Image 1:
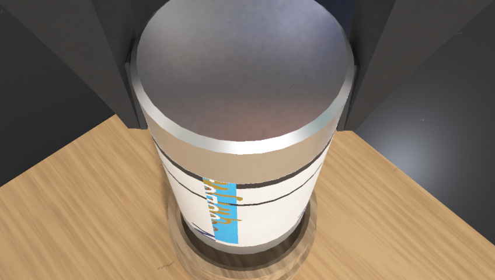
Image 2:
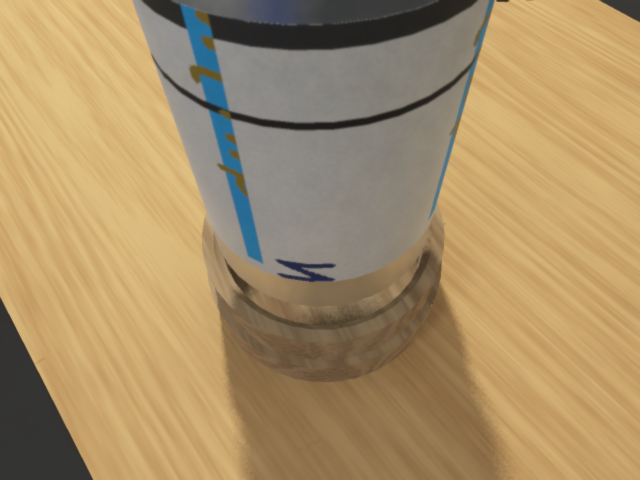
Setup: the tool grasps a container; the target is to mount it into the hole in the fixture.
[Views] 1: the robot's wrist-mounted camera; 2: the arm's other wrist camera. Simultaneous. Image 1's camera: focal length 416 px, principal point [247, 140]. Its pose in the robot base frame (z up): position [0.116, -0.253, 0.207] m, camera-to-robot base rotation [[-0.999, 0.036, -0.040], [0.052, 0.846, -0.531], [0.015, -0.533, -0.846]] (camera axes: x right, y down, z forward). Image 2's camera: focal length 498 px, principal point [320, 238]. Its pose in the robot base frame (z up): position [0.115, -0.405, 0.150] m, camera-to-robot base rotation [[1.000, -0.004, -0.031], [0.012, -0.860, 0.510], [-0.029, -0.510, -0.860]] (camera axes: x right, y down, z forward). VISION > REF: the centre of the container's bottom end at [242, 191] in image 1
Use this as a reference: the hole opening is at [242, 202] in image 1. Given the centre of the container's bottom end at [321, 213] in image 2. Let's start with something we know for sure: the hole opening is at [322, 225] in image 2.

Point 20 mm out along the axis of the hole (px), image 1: [243, 183]
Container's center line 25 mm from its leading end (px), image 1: [242, 166]
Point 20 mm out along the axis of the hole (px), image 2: [320, 182]
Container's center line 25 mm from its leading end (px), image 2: [319, 147]
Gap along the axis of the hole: 9 mm
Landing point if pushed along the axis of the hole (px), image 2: [322, 230]
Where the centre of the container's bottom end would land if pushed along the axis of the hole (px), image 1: [242, 199]
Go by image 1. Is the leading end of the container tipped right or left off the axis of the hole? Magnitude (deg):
0.4 deg right
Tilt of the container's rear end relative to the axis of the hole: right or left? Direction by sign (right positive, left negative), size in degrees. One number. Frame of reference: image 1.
-0.4
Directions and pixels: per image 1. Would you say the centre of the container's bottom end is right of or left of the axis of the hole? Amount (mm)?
0 mm
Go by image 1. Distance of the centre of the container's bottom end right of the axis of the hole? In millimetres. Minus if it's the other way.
0
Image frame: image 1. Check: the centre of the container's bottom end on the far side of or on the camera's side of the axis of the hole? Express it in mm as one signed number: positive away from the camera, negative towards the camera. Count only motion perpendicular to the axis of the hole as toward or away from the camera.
2
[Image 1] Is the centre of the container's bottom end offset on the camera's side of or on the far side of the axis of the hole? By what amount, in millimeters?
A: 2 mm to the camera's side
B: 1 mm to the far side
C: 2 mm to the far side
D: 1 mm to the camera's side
C
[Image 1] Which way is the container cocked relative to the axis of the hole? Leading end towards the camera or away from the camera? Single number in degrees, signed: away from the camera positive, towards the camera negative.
2.9
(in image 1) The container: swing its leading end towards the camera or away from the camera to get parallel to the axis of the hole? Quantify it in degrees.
2.9 deg towards
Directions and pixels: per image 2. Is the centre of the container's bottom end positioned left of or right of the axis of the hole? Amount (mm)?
0 mm
